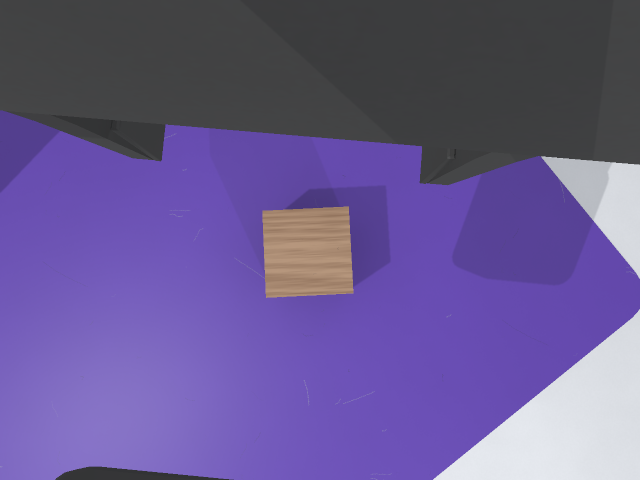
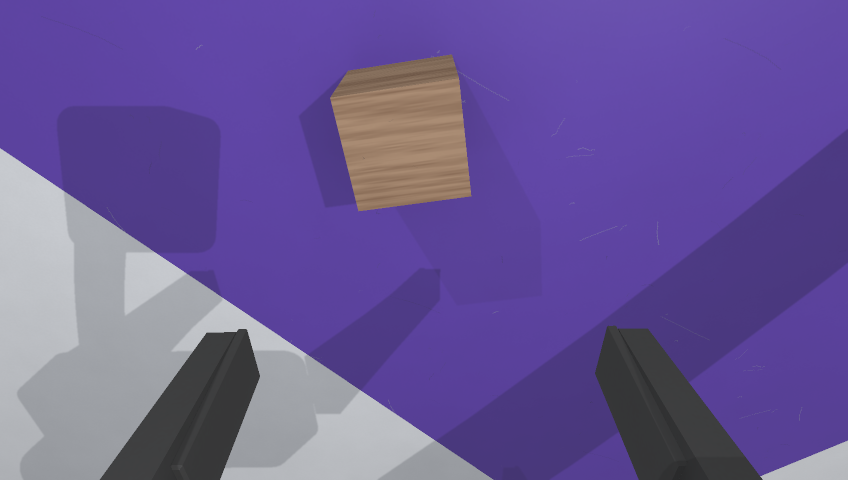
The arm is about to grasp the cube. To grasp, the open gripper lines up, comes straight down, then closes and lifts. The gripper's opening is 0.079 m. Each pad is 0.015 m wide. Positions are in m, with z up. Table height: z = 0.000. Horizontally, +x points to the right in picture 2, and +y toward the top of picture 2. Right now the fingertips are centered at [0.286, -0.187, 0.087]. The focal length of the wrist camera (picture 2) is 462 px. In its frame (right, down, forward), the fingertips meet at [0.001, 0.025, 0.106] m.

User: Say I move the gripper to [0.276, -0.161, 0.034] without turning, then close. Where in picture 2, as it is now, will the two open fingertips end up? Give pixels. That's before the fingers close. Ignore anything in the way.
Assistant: [256, 157] and [522, 154]

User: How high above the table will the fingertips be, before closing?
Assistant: 0.034 m

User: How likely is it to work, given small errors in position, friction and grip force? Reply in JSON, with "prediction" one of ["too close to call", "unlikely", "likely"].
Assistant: {"prediction": "too close to call"}

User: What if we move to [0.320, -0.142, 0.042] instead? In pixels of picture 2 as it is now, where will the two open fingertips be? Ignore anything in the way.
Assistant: [403, 101] and [706, 98]

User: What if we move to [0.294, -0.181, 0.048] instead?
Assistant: [317, 242] and [586, 239]

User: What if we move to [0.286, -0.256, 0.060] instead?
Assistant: [315, 436] and [536, 435]

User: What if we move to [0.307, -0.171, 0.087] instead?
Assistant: [335, 297] and [711, 294]

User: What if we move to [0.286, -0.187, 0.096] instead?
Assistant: [242, 381] and [613, 378]

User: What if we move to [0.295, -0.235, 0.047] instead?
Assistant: [339, 368] and [560, 366]
